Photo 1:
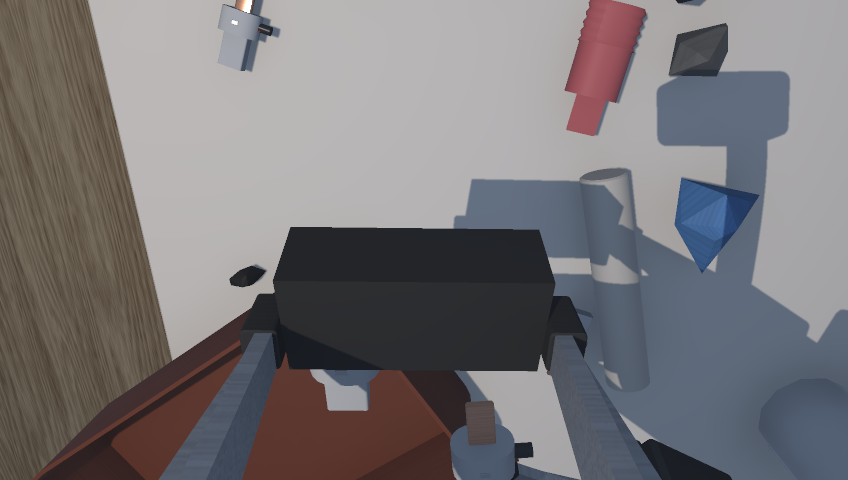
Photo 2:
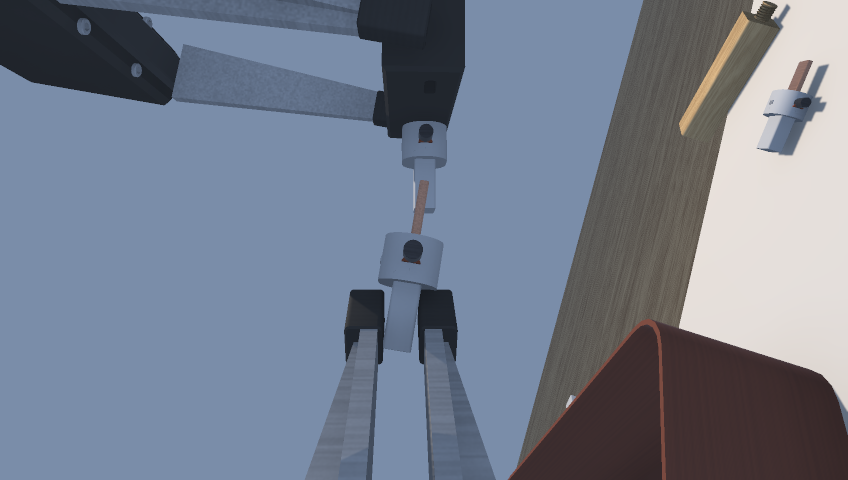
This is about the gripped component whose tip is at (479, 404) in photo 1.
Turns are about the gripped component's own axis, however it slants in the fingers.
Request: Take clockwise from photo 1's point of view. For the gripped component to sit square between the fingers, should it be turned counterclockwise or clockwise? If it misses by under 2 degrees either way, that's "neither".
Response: neither
